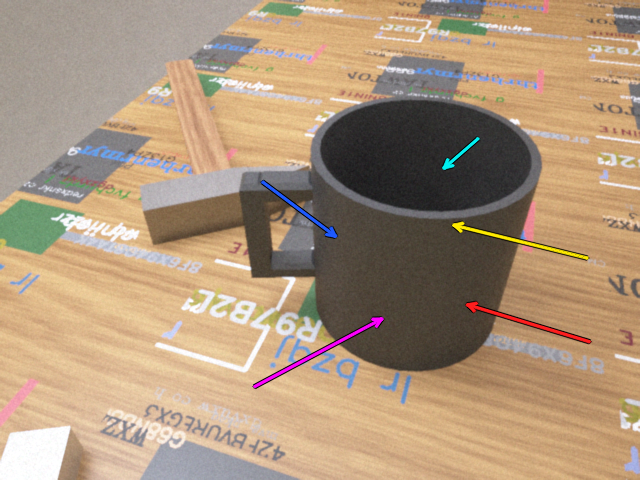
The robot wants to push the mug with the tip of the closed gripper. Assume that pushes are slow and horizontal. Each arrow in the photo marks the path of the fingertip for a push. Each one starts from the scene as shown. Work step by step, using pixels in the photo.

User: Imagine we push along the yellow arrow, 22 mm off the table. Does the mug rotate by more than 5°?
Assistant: Center of mass: [397, 243]
Path: [587, 257] to [454, 225]
Looking along the push, its line passes 36 mm right of the center of mass.
Pushing on the right turns it counterclockwise.
Answer: Yes.

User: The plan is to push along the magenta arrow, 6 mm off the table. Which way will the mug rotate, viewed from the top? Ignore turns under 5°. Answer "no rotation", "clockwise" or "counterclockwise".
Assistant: Center of mass: [397, 243]
Path: [254, 386] to [381, 319]
Looking along the push, its line passes 12 mm right of the center of mass.
Pushing on the right turns it counterclockwise.
Answer: counterclockwise
